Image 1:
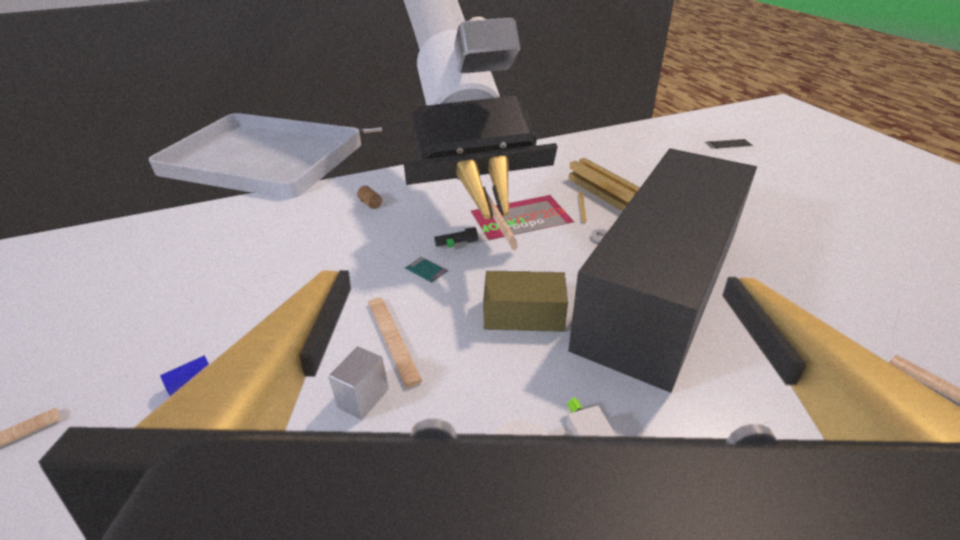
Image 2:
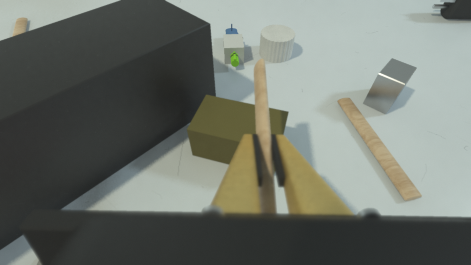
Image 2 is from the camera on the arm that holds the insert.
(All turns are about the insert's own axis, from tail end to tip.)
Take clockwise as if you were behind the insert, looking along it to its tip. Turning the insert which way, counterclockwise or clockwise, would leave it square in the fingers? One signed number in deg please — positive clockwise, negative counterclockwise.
-12
